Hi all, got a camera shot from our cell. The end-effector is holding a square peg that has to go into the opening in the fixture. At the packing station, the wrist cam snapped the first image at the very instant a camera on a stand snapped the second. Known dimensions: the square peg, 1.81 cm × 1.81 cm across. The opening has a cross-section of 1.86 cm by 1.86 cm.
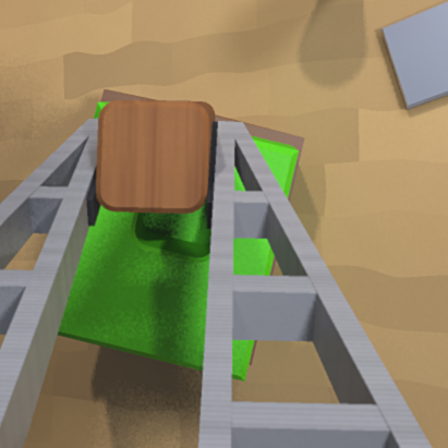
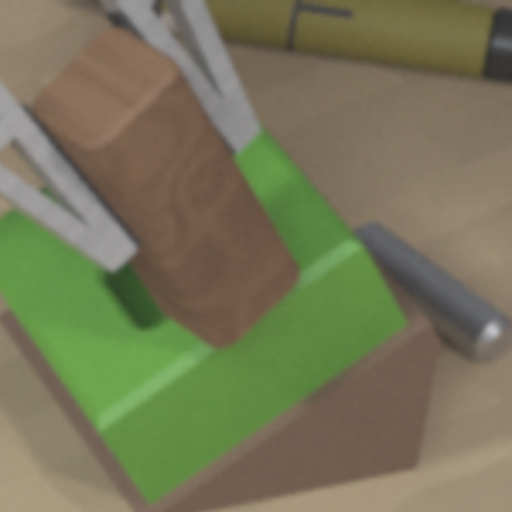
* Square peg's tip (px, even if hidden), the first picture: x=175, y=140
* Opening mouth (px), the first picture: x=180, y=212
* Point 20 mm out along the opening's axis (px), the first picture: x=173, y=227
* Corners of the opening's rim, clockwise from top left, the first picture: x=150, y=162, x=229, y=181, x=210, y=262, x=130, y=242
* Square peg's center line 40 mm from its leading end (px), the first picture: x=157, y=153
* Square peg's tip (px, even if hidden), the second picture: x=232, y=293
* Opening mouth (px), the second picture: x=167, y=265
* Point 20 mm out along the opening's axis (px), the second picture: x=115, y=183
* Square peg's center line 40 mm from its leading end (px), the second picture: x=126, y=122
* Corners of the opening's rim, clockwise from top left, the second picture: x=93, y=268, x=192, y=198, x=243, y=262, x=143, y=333
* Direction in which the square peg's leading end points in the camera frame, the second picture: [0.48, 0.52, 0.71]
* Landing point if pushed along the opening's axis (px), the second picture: x=237, y=302
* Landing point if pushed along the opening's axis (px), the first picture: x=175, y=140
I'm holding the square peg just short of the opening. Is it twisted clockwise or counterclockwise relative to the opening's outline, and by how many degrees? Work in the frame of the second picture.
Counterclockwise, 12 degrees.
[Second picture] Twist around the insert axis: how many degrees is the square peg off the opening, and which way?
12°, counterclockwise
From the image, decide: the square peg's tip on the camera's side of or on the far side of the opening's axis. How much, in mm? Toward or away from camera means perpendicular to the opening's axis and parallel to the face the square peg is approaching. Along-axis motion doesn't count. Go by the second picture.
Camera's side, 15 mm
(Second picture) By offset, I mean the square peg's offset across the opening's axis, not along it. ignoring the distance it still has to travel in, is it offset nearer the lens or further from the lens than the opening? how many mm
nearer the lens, 15 mm
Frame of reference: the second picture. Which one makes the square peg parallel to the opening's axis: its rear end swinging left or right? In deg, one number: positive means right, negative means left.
0
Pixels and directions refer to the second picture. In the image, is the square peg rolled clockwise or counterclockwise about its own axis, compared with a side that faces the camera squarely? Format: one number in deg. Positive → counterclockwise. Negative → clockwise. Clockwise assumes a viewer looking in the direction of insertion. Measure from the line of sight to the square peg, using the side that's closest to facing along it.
+17
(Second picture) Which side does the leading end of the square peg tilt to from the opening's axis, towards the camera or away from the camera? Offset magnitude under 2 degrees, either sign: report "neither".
neither
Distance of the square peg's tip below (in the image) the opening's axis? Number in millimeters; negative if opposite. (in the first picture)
-16
